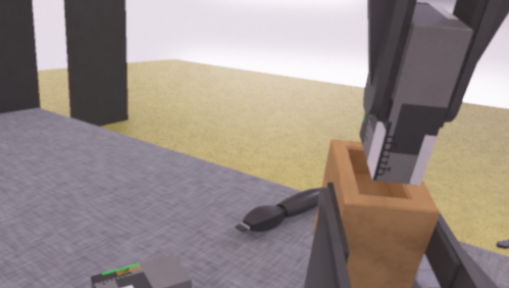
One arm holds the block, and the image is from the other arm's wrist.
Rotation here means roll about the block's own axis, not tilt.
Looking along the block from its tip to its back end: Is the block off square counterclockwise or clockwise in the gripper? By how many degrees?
0°
